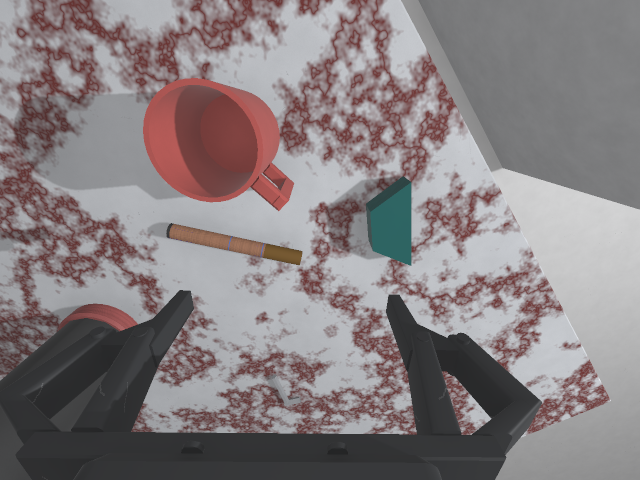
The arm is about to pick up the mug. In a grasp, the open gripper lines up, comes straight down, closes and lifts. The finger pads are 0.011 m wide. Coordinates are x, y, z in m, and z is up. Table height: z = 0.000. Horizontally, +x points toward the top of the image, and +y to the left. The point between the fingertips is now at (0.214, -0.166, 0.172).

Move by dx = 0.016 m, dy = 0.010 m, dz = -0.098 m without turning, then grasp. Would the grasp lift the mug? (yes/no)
no

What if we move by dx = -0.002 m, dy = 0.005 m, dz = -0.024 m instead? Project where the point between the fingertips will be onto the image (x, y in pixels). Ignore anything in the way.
(284, 278)

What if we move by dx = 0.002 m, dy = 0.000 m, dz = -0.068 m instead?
(298, 238)
